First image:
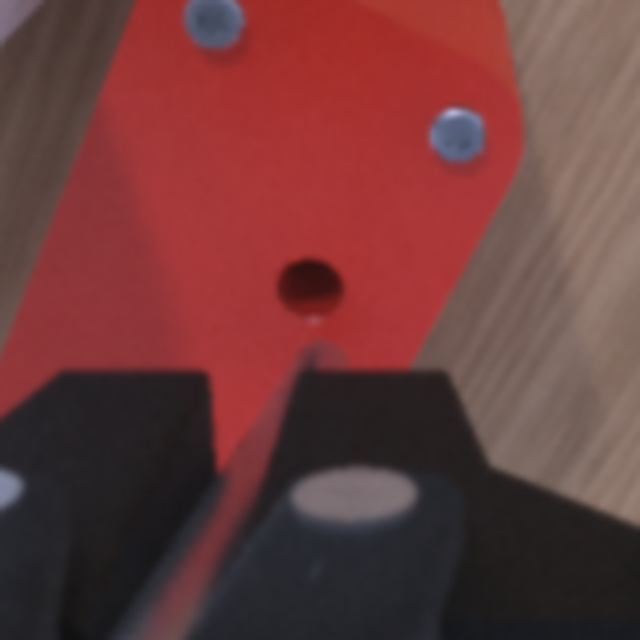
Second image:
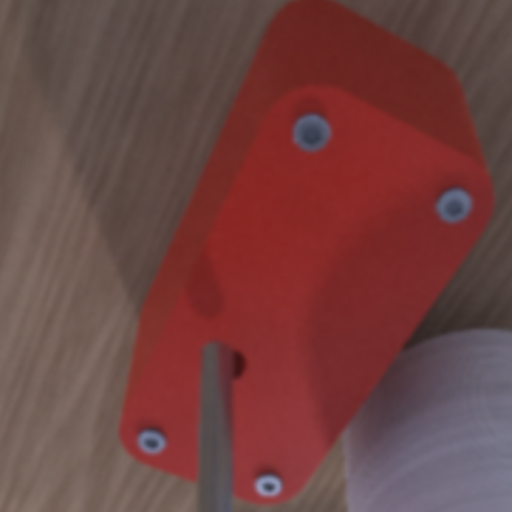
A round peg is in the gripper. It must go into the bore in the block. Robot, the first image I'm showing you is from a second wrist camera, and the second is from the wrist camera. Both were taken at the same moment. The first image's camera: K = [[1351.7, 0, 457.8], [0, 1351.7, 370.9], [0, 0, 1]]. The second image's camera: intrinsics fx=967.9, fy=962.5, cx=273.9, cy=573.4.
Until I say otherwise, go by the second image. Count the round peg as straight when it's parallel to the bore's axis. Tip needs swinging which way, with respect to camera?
Away from the camera.
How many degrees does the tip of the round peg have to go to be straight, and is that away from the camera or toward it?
17.6°, away from the camera
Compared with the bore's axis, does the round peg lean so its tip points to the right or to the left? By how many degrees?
Left, 3.0°
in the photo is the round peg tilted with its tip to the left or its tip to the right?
left
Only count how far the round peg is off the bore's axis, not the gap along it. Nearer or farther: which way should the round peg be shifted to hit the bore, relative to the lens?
Farther
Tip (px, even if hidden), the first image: (322, 365)
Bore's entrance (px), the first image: (309, 290)
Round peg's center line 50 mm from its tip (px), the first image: (204, 588)
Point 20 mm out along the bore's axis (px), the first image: (285, 420)
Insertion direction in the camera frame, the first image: [-0.02, -0.49, 0.87]
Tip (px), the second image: (217, 348)
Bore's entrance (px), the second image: (227, 365)
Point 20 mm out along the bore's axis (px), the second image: (220, 457)
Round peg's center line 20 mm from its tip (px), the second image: (215, 476)
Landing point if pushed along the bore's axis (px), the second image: (218, 334)
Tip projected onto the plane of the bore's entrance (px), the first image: (325, 345)
